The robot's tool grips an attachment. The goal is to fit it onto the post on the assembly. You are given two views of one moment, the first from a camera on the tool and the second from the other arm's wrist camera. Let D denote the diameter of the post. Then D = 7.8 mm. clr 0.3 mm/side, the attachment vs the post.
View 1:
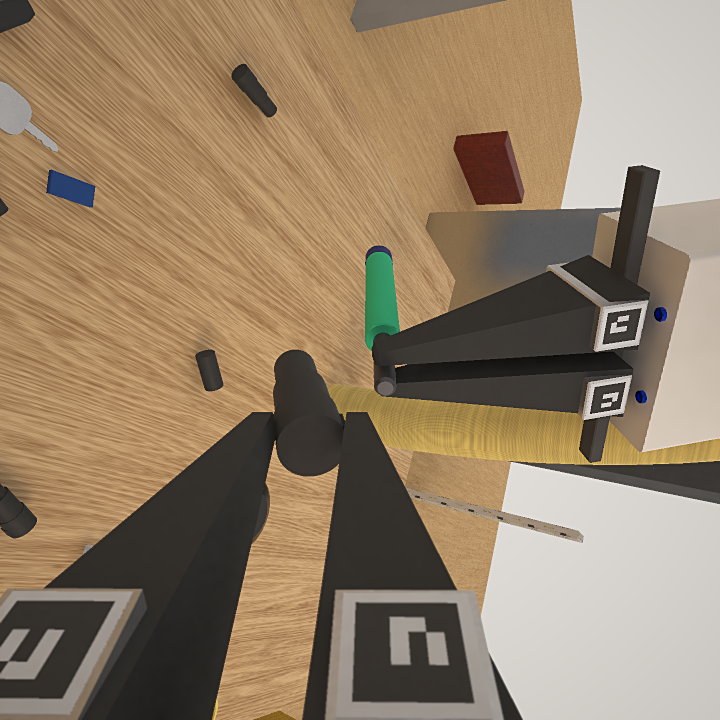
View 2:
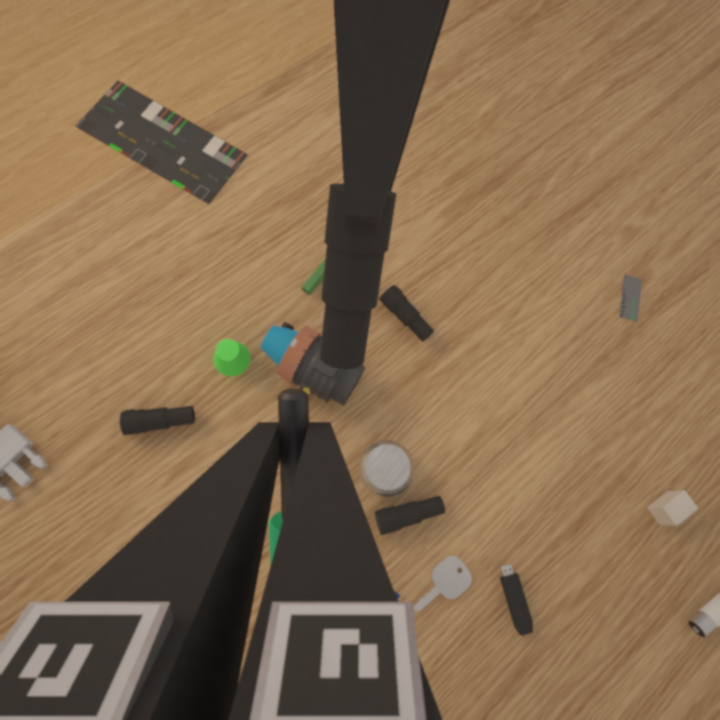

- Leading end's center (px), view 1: [294, 368]
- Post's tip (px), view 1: [385, 388]
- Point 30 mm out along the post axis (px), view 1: [388, 444]
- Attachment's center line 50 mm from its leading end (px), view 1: [312, 445]
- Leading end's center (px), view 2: [341, 359]
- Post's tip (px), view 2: [293, 391]
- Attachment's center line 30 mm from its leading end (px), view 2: [353, 264]
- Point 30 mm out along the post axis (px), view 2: [290, 270]
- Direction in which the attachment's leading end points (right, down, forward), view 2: [-0.13, 0.90, 0.42]
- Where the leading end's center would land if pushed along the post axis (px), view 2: [341, 365]
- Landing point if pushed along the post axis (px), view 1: [295, 365]
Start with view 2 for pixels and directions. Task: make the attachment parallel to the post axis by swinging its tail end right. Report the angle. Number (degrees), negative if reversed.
-6
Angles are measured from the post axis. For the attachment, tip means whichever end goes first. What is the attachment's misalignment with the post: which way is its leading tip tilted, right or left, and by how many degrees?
Left, 6 degrees
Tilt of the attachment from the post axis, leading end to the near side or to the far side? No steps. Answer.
Far side
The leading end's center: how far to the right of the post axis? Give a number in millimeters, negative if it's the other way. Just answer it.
13.5
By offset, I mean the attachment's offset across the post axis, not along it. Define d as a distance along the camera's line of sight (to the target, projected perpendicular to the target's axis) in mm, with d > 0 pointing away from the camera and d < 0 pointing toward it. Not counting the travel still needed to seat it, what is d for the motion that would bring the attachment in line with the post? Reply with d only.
-29.0
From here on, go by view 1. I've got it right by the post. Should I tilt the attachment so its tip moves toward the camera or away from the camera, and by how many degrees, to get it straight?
Tip toward the camera, 9°
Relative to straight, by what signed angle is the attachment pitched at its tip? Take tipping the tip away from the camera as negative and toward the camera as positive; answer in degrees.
-9°
